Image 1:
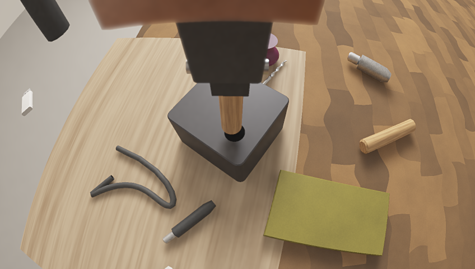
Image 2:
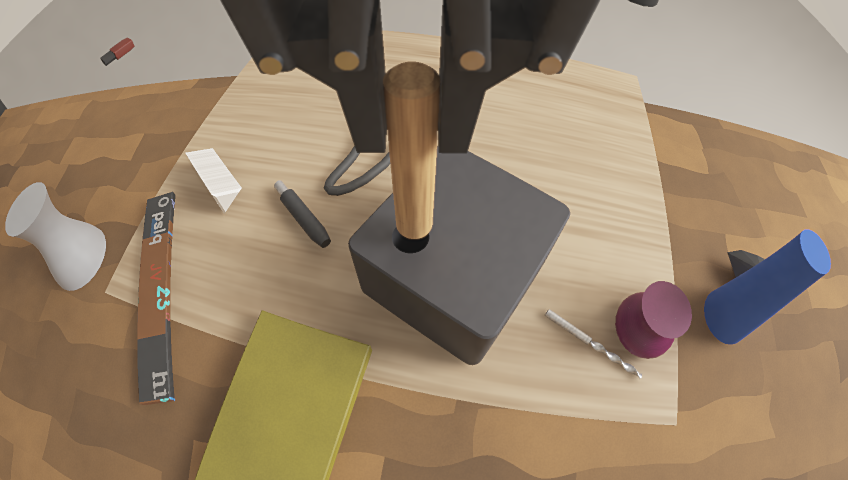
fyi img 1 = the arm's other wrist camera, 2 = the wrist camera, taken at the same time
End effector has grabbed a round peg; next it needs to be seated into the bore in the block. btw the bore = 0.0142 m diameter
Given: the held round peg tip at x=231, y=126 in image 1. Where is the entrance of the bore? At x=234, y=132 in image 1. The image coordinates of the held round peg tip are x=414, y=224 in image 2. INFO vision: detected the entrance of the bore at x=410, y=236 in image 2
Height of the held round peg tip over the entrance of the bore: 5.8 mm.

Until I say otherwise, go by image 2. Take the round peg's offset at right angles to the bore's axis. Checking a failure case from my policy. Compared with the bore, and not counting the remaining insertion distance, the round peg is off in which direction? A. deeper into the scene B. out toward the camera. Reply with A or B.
A

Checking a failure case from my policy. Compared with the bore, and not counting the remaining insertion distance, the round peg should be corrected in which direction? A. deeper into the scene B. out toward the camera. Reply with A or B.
B

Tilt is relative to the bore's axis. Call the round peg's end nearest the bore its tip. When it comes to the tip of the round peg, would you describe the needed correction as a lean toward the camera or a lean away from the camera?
Toward

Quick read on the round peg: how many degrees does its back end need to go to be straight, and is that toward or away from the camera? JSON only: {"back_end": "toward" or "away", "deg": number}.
{"back_end": "away", "deg": 3.6}

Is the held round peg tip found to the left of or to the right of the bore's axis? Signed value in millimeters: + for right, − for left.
+1.4

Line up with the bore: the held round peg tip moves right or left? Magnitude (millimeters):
left, 1.4 mm
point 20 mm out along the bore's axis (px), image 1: x=232, y=116
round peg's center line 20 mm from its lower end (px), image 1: x=231, y=109
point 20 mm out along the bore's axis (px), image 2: x=409, y=206
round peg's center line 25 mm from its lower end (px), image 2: x=413, y=186
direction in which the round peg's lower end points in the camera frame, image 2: [0.00, 0.46, 0.89]
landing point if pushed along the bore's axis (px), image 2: x=414, y=233
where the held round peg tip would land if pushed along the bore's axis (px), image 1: x=232, y=130
